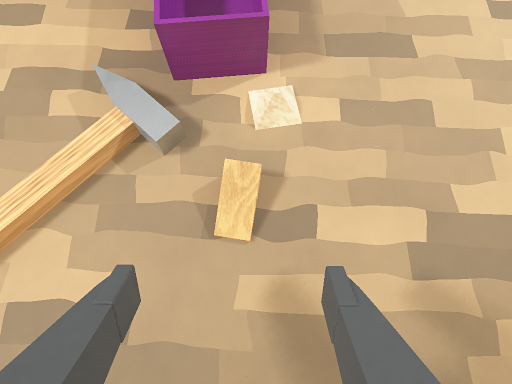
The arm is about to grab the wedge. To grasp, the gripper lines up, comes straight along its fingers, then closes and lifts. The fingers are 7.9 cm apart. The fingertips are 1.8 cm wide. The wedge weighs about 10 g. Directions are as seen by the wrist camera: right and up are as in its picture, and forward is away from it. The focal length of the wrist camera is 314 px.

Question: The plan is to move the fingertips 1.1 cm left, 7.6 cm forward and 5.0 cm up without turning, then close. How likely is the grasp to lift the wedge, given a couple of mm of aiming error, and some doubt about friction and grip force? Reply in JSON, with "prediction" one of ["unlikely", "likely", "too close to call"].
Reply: {"prediction": "too close to call"}
